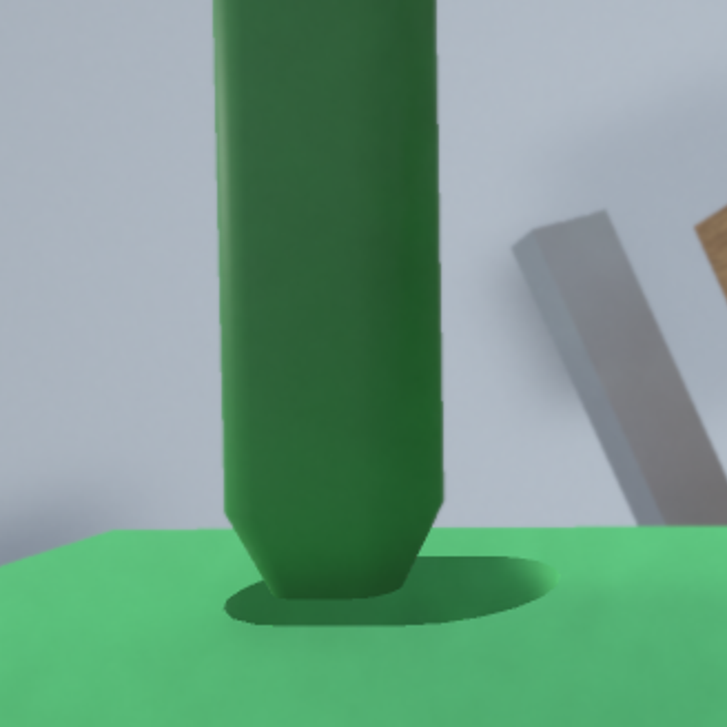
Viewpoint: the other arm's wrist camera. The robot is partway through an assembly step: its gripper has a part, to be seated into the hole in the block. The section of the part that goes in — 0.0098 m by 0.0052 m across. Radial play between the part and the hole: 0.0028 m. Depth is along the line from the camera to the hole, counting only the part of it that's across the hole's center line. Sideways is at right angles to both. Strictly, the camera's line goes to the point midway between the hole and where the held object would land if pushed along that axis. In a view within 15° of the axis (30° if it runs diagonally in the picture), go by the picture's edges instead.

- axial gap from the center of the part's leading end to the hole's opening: 0.0003 m
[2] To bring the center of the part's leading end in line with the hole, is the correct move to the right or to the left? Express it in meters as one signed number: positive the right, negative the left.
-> 0.0027
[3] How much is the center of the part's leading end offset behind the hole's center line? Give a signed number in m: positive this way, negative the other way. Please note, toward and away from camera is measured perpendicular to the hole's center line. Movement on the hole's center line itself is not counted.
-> 0.0000
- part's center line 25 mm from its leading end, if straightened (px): [328, 62]
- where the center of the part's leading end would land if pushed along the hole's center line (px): [339, 594]
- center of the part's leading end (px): [339, 588]
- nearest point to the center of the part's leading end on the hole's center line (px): [400, 580]
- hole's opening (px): [400, 586]
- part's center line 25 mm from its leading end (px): [328, 62]
